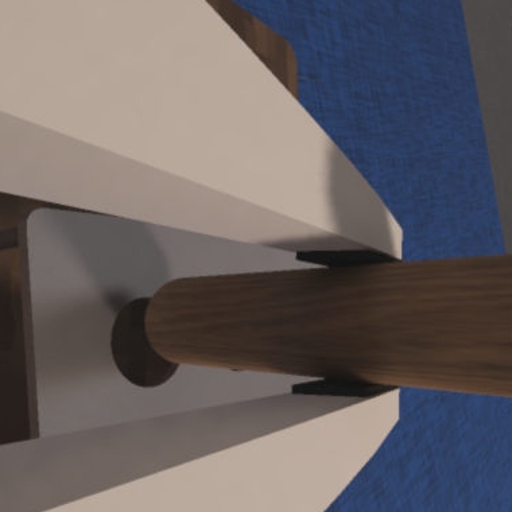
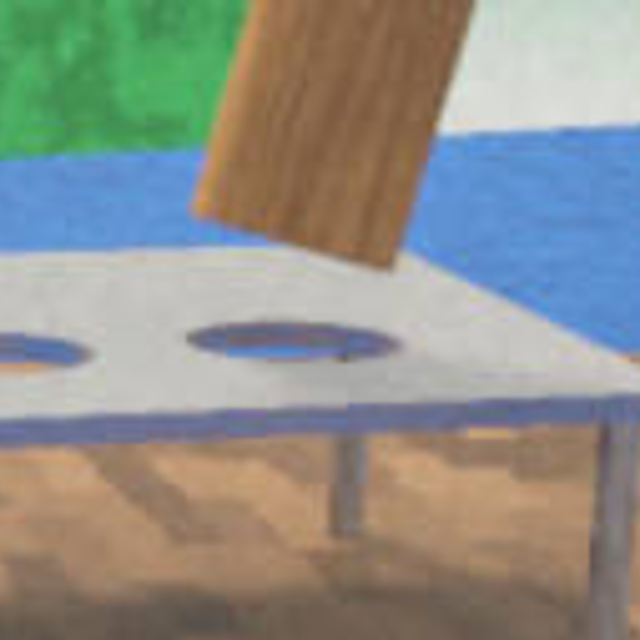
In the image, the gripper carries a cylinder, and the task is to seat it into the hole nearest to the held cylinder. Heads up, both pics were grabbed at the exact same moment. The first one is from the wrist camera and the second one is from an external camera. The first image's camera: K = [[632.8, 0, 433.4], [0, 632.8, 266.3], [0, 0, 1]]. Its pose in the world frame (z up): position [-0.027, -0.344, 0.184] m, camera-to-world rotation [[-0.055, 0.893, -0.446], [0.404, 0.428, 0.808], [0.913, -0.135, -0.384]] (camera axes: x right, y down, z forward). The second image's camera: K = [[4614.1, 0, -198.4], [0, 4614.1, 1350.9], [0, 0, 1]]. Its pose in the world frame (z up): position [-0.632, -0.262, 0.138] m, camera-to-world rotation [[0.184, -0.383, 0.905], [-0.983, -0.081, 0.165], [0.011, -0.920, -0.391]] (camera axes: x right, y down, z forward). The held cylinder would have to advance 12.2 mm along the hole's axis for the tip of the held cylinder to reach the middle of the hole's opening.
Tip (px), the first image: [187, 320]
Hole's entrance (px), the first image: [149, 341]
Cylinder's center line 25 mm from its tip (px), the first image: [236, 321]
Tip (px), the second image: [291, 244]
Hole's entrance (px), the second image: [294, 341]
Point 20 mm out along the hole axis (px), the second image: [303, 167]
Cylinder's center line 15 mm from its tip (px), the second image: [330, 114]
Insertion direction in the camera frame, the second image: [-0.01, 0.92, 0.39]
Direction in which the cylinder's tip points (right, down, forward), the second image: [-0.28, 0.93, 0.23]
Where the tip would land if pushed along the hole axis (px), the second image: [285, 349]
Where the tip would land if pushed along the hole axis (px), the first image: [155, 324]
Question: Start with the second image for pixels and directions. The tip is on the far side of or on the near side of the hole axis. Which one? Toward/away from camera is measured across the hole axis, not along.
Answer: Near side
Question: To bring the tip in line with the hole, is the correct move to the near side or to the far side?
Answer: Far side
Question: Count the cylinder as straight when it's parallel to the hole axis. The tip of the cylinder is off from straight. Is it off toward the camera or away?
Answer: toward
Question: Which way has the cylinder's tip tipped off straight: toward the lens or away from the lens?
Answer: Toward the lens, by 11°.
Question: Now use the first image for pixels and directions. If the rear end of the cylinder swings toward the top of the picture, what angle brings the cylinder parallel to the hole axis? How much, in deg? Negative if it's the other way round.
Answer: +5
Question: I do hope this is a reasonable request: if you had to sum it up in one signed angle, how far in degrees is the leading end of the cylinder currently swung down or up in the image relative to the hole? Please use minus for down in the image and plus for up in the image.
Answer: +5°
